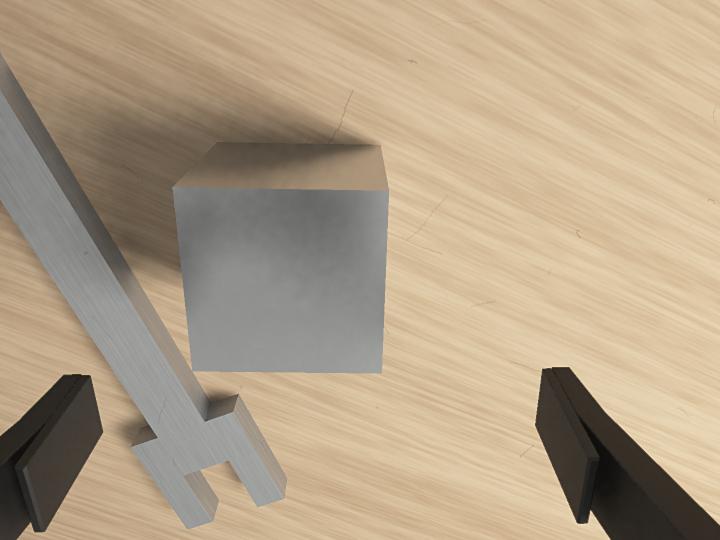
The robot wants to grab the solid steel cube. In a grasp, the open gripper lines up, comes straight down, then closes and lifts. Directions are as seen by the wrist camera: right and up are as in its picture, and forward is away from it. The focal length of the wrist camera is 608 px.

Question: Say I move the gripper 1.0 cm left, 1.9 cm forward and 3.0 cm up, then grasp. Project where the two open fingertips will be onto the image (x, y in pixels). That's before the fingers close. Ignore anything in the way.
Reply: (90, 275) and (480, 270)

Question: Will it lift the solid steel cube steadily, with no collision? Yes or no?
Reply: Yes

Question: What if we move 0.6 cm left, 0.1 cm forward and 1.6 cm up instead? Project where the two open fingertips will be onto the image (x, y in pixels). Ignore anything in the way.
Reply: (75, 334) and (512, 327)

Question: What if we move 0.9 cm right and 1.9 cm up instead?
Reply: (135, 323) and (575, 317)
